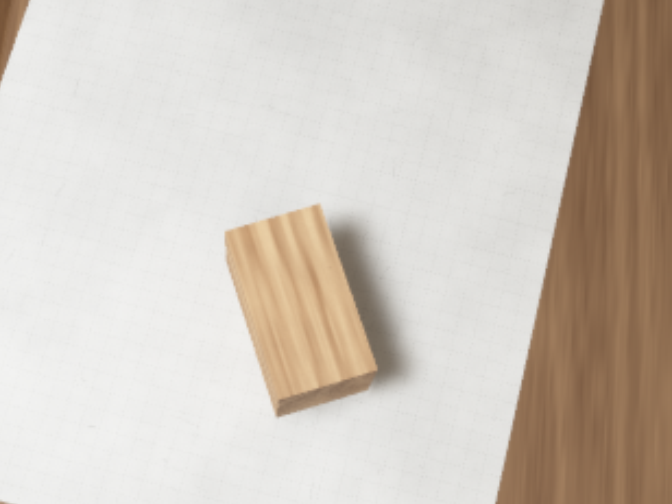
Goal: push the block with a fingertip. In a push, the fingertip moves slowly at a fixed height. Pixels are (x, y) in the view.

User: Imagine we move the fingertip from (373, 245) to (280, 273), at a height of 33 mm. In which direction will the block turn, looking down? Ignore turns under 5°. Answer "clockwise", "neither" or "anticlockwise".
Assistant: anticlockwise
